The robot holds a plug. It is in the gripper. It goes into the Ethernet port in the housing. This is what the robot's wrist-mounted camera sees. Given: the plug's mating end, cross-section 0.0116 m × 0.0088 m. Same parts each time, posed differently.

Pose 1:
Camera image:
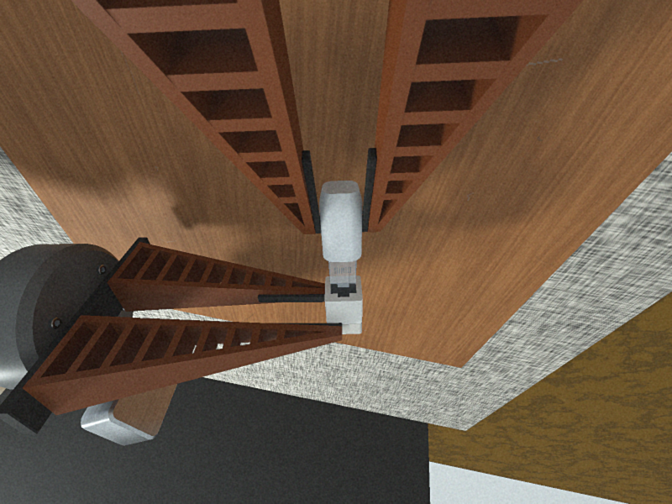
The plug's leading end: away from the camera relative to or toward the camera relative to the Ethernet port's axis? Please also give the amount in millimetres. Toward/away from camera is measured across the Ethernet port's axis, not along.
0 mm

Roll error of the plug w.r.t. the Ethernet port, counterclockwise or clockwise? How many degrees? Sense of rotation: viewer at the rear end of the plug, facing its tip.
0°
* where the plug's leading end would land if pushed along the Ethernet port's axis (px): (343, 288)

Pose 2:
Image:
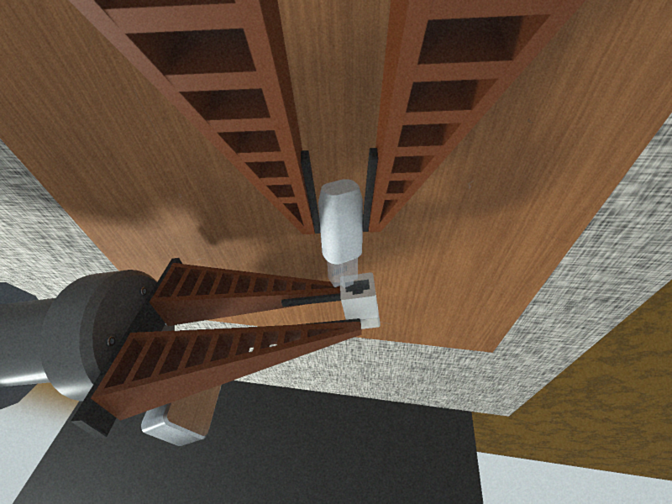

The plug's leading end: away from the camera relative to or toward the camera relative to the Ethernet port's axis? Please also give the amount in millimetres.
7 mm toward

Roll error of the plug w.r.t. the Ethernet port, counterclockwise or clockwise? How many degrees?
26° counterclockwise
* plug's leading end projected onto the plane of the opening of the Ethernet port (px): (347, 298)

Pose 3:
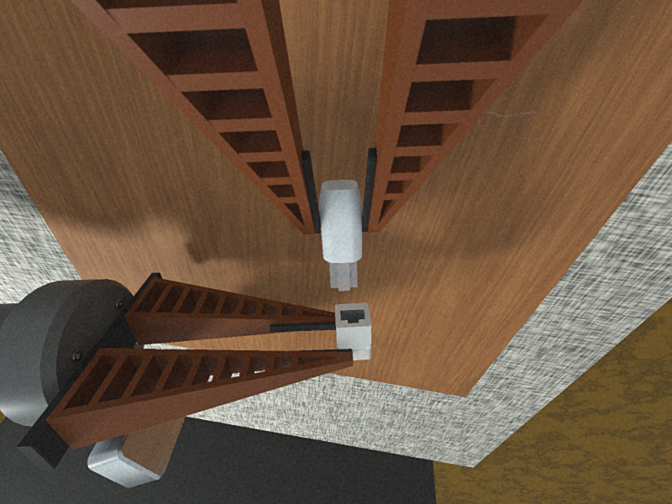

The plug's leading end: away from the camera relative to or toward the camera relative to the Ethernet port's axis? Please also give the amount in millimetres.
4 mm toward

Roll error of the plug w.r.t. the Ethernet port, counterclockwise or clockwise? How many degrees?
2° clockwise
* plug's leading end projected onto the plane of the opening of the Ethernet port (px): (345, 320)

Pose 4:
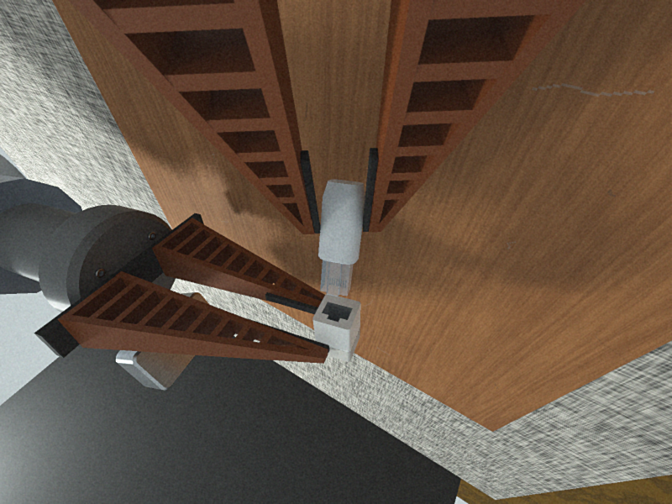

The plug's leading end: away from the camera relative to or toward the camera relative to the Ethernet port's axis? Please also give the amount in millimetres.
3 mm away

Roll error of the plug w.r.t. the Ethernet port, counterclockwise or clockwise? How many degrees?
6° counterclockwise
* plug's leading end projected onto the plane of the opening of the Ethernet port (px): (336, 304)
